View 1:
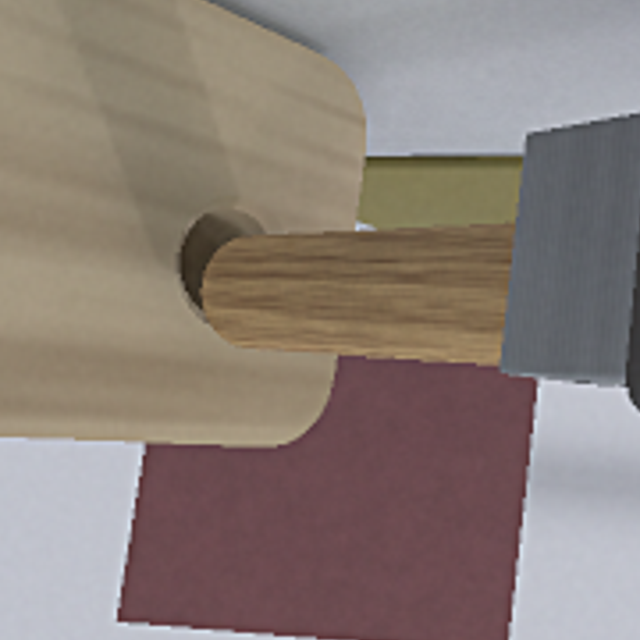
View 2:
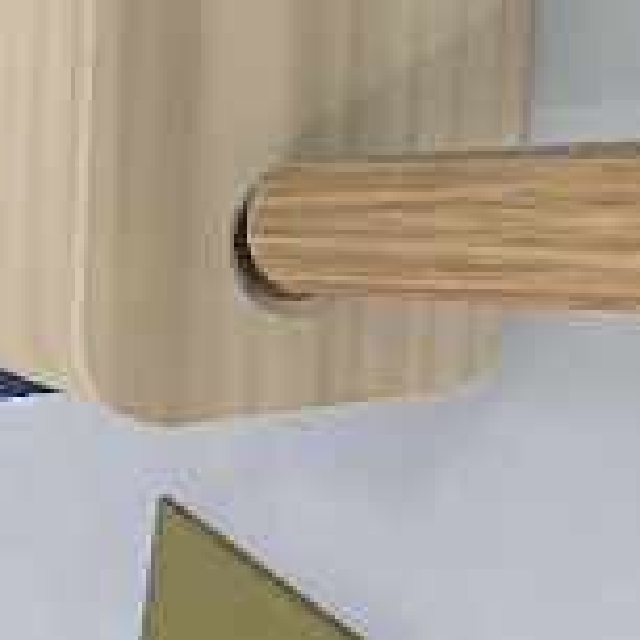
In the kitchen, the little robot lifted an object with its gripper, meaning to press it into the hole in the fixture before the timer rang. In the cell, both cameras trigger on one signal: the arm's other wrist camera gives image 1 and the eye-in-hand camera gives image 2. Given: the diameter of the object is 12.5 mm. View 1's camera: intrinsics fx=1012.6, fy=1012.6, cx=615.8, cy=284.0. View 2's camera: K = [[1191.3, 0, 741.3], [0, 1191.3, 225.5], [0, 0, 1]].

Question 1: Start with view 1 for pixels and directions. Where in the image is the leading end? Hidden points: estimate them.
[249, 292]

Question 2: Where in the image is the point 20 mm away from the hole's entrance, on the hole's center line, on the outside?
[362, 265]

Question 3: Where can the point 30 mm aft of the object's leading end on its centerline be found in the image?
[439, 293]

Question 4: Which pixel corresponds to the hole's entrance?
[237, 263]

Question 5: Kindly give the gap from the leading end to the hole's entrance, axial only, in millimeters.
5.0 mm

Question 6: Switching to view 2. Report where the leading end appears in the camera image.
[303, 225]

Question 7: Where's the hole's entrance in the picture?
[304, 239]

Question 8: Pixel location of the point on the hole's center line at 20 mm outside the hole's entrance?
[434, 260]

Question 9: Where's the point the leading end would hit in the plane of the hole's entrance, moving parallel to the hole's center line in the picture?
[272, 221]

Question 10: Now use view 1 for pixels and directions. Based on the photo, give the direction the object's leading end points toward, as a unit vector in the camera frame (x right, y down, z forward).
[-0.80, 0.00, 0.60]

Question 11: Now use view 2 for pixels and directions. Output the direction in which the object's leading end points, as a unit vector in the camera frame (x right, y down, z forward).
[-0.80, 0.00, 0.60]

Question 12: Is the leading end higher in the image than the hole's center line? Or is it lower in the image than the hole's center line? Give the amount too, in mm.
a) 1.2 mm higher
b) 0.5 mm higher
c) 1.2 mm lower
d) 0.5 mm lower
a

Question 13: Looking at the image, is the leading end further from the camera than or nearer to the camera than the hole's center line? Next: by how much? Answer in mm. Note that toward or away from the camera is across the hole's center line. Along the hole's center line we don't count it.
Nearer, 3.7 mm

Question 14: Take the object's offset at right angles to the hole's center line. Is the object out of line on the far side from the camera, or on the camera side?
On the camera side, 3.7 mm.

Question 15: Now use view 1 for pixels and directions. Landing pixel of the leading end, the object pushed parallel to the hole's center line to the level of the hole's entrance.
[219, 291]

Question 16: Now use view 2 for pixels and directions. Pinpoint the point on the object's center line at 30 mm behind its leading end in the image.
[526, 225]

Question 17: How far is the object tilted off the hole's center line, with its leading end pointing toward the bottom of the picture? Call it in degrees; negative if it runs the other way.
5
